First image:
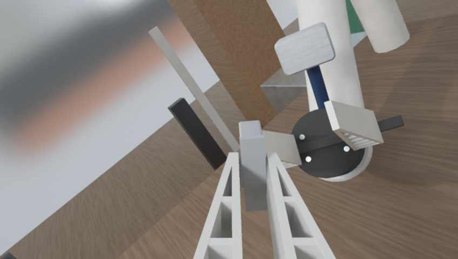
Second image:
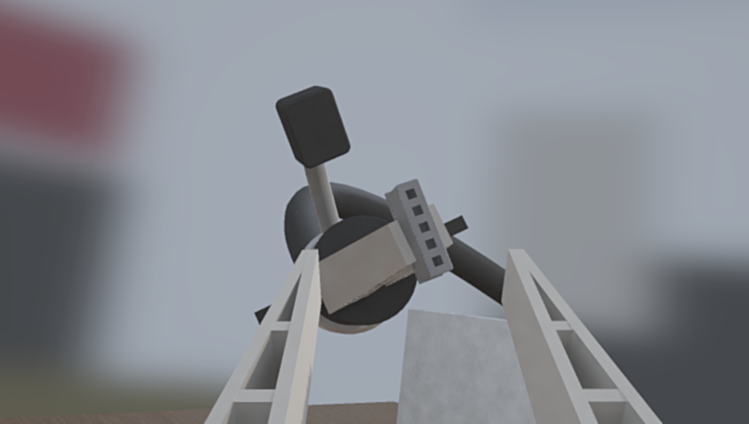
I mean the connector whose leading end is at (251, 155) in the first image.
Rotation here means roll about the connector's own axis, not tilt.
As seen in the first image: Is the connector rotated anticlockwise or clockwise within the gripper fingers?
anticlockwise
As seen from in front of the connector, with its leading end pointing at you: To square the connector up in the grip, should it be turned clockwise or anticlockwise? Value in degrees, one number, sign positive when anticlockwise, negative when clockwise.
5
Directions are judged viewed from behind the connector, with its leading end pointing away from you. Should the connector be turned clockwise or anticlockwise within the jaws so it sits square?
clockwise
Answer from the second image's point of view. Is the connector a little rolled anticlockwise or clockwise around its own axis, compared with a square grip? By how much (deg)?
5° clockwise
